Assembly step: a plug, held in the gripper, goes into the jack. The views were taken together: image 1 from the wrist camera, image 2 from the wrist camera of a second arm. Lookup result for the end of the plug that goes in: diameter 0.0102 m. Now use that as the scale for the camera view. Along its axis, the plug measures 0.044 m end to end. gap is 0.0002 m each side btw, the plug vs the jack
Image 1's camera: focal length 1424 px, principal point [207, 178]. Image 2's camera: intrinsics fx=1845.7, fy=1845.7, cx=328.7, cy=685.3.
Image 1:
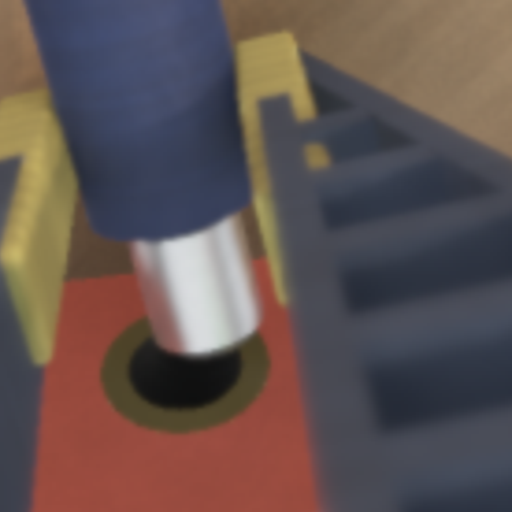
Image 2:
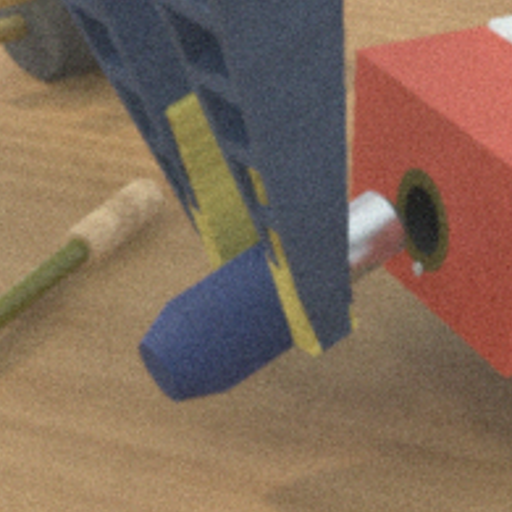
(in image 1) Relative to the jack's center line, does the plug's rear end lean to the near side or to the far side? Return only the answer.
far side

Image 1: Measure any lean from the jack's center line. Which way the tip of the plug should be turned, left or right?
It should be turned to the left.

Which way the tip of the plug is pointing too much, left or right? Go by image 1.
It points too much to the right.
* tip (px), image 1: [213, 336]
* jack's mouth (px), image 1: [185, 366]
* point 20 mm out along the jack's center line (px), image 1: [161, 205]
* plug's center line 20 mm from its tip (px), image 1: [159, 136]
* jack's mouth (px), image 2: [422, 220]
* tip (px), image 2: [392, 216]
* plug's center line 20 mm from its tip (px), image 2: [289, 285]
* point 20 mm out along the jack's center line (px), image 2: [305, 246]
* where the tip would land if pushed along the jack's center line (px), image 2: [412, 211]
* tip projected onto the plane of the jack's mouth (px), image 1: [216, 363]
